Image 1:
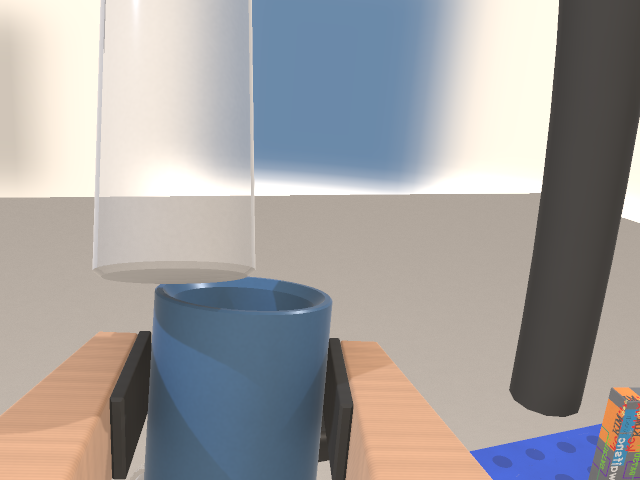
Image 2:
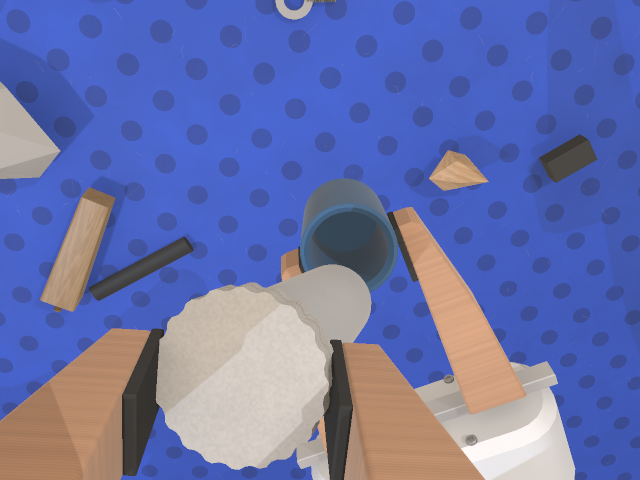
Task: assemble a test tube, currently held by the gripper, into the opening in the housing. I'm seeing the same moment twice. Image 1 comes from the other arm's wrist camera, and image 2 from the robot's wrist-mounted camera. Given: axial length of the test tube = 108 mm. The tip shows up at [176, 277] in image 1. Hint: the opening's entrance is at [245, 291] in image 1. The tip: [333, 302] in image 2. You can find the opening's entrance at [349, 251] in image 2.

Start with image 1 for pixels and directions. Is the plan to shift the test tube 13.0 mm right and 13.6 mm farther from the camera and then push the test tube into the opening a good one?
Not yet. Swing the test tube's back end 4° right and 17° closer to the camera, pivoting on its tip. Then make that move, and push it straight in.
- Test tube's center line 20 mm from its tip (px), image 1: [177, 167]
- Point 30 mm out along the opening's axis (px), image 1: [256, 142]
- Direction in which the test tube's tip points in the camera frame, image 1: [0.03, 0.99, -0.16]
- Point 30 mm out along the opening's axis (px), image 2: [353, 278]
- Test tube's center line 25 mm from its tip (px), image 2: [320, 313]
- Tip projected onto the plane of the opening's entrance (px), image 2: [332, 298]
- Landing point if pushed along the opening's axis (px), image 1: [174, 303]

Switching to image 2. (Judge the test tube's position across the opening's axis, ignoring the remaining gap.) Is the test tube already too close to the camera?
No

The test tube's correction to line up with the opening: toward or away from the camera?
Toward

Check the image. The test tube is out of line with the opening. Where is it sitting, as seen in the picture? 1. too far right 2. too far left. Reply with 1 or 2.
2

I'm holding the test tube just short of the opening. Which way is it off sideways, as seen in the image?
Left.
